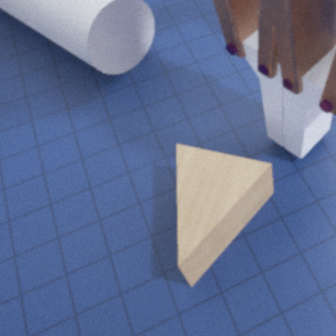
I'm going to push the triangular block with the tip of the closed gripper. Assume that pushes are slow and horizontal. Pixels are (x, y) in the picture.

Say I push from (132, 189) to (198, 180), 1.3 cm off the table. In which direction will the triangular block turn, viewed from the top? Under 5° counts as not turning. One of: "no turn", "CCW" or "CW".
CW
